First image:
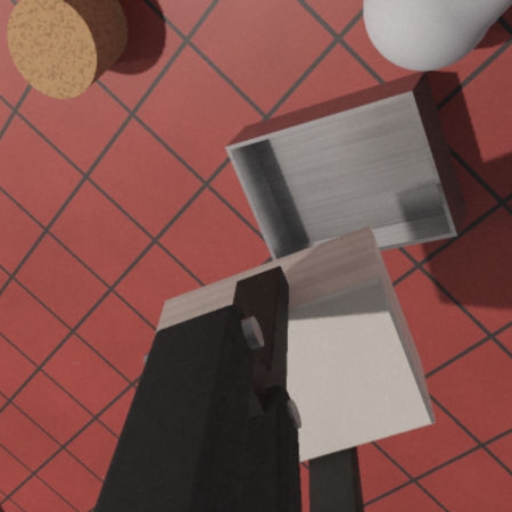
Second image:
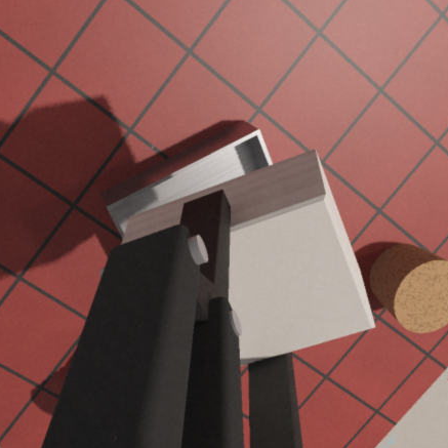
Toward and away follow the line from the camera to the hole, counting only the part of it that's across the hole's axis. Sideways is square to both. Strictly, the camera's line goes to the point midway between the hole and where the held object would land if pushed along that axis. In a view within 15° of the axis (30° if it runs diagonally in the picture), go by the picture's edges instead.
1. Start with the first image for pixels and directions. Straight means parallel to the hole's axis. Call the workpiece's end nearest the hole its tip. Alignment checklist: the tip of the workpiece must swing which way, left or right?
right
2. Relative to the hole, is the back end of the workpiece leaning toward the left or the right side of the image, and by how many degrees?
Toward the right side, 13 degrees
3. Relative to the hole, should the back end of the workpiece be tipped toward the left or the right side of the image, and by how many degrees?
Toward the left side, 13 degrees
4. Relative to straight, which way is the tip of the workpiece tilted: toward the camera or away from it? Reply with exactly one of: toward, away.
away
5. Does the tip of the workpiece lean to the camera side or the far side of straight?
It leans to the far side, by 15°.
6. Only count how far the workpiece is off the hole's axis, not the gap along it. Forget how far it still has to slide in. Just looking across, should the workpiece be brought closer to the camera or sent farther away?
closer
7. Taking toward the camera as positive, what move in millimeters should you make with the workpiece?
8.8 mm
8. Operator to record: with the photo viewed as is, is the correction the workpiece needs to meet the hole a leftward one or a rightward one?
Leftward
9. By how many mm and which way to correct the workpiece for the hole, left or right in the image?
8.8 mm left
